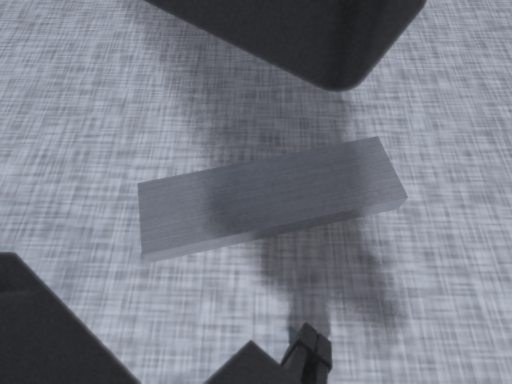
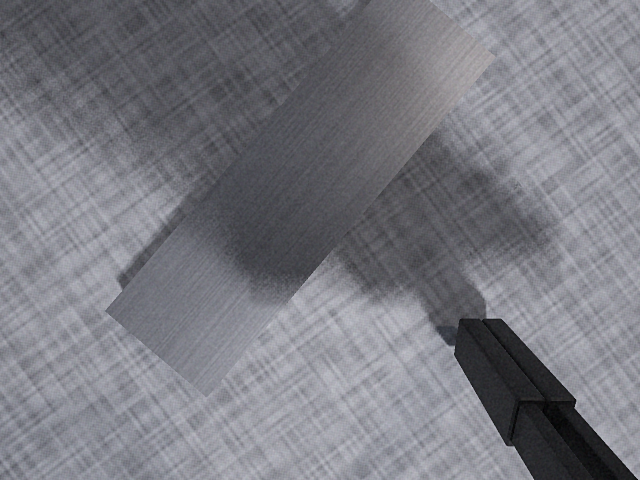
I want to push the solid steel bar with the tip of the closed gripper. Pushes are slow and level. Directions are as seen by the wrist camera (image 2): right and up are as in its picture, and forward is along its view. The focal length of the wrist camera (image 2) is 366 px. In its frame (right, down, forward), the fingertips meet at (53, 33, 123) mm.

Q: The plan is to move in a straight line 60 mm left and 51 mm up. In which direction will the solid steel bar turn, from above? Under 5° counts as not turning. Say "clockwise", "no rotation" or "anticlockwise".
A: no rotation

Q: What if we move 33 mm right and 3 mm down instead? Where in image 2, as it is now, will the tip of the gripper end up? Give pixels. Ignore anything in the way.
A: (574, 346)
